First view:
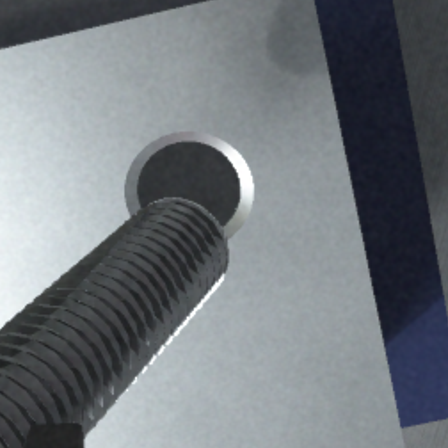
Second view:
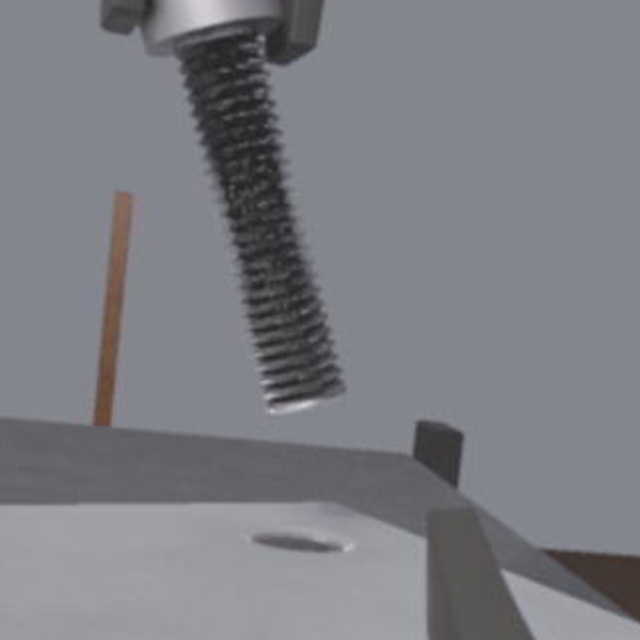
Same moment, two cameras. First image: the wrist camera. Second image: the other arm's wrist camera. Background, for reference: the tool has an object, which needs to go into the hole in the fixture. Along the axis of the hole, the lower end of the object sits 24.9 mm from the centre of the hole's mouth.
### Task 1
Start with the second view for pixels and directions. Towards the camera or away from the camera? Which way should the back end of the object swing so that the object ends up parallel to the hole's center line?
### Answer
Away
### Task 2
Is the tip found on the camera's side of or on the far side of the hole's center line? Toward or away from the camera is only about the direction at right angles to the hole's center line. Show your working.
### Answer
The second view: tip at (306, 402), hole at (298, 537)
The first view: tip at (180, 246), hole at (189, 192)
Let g be the gap along the axis, d the offset away from the second view's camera, and s the offset to the right in the second view
s ≈ -1.2 mm
In the second view it looks 24.5 mm out along the axis: 0.98 g + 0.21 d = 24.5
In the first view it looks 7.8 mm out along the axis: 0.36 g - 0.9 d + 0.24 s = 7.8
Solving: g = 24.8 mm, d = 0.9 mm
Final answer: Far side
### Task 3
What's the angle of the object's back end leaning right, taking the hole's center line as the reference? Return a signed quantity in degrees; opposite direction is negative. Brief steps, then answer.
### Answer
Tip at (306, 402)
50 mm back along its center line: (239, 129)
If it were straight, that would be at (336, 127)
The difference has a component of 95.1 px left
At about 5.62 px/mm, that's 95.1 / 5.62 = 16.9 mm
Its back end leans asin(16.9 / 50) = 20° that way, so its tip points right
Final answer: -20
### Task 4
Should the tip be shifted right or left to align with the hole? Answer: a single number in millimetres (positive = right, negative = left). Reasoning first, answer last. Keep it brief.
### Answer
Tip at (306, 402), hole at (298, 537)
Gap along the axis ≈ 24.9 mm
Pushed straight in, it lands at (292, 536)
Its miss has a component of 6.4 px left
Scale that way ≈ 5.43 px/mm
Offset = 6.4 / 5.43 = 1.2 mm
Final answer: +1.2
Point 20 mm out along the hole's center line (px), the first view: (187, 241)
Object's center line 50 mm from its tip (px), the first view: (7, 417)
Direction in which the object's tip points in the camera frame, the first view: [0.32, -0.38, 0.87]
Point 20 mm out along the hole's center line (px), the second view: (310, 429)
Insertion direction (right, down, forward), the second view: [-0.11, 0.99, 0.06]
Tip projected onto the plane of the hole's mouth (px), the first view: (184, 185)
